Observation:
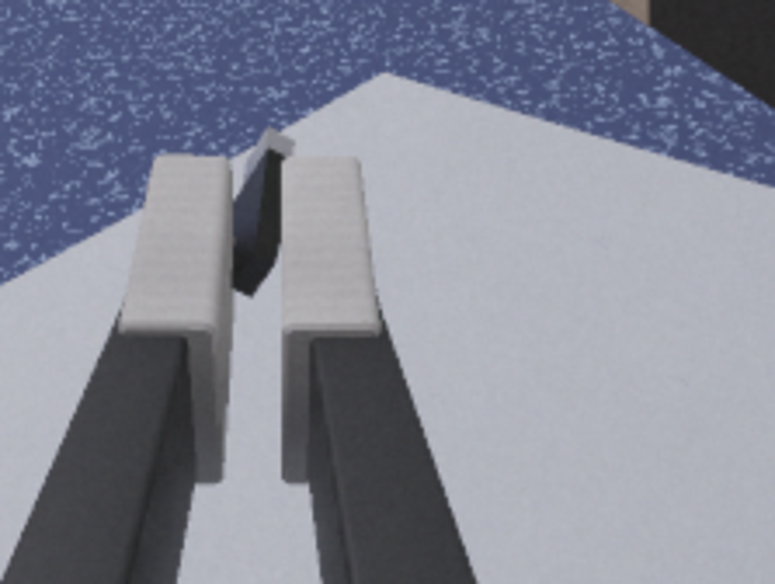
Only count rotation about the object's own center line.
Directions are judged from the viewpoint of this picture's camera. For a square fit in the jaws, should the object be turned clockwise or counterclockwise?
counterclockwise
